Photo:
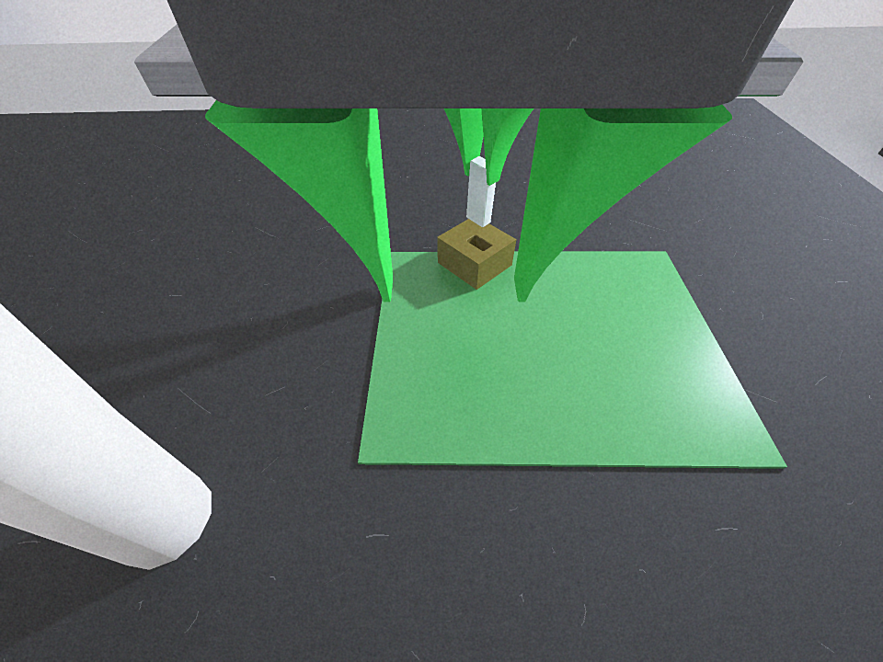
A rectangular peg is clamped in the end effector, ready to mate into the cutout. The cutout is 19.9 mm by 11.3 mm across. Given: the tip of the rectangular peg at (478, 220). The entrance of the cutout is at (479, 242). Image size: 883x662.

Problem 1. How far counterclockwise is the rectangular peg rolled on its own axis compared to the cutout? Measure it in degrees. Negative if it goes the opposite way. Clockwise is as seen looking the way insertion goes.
1

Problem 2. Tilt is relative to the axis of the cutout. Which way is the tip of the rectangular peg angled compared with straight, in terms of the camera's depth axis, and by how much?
Away from the camera, 4°

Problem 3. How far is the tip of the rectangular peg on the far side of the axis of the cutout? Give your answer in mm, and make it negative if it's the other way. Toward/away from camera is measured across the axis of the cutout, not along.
5

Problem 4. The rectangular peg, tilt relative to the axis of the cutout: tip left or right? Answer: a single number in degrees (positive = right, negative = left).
-1
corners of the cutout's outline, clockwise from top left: (466, 240), (475, 234), (492, 245), (483, 251)
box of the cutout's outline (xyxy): [466, 234, 492, 251]
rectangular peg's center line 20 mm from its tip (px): (480, 198)
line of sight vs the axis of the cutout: 53°
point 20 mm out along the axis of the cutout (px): (480, 222)
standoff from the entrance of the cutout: 19 mm
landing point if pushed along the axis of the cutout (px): (476, 238)
